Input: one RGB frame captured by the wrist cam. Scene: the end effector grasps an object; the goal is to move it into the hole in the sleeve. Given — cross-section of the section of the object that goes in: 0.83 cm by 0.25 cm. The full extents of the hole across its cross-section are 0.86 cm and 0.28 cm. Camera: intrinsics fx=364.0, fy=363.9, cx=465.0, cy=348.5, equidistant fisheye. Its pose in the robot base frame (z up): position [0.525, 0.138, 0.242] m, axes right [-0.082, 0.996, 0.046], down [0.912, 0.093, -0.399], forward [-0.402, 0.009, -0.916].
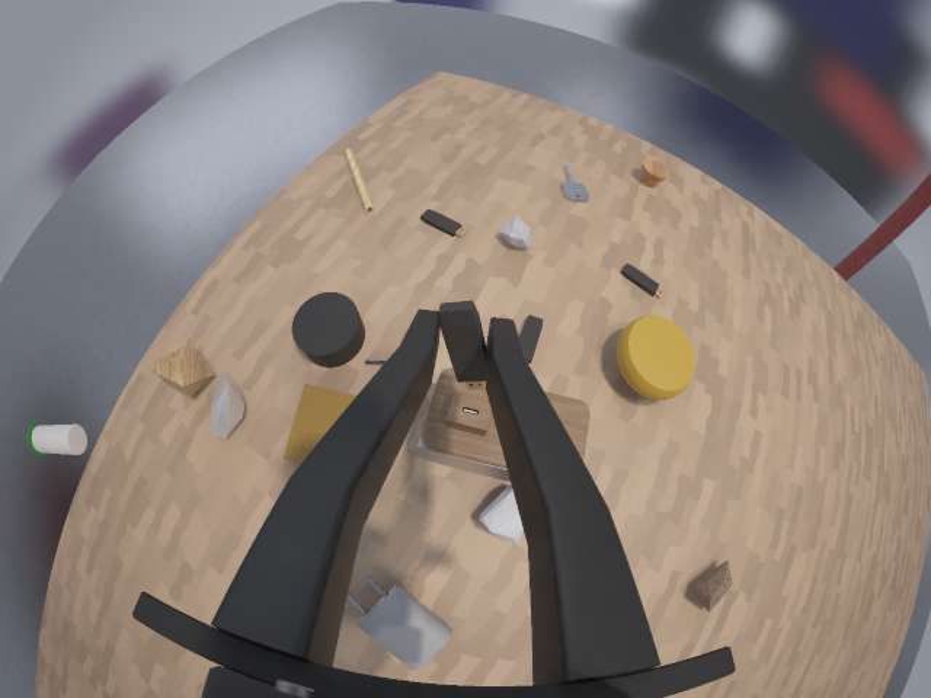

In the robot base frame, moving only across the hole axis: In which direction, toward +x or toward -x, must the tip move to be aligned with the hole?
-x
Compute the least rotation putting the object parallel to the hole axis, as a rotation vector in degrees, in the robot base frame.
[-16, 17, -1]
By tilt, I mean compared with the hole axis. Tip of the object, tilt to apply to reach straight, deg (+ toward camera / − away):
-14.3°
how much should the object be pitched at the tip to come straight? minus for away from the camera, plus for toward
-14.3°
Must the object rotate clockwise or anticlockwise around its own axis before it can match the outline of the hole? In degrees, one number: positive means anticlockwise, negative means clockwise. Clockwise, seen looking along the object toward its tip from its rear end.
-9.4
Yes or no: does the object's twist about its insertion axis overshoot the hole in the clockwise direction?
No
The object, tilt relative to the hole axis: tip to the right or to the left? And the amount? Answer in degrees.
18.1° right
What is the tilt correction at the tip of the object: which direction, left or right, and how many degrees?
Left, 18.1°
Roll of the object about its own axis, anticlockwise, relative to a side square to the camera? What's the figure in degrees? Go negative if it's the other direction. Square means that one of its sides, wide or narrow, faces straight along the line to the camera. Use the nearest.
-16.1
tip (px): x=477, y=387
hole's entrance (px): x=470, y=410
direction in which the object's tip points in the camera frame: [0.19, 0.70, 0.69]
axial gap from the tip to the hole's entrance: 37.5 mm
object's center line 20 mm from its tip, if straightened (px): x=482, y=367
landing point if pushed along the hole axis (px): x=470, y=414
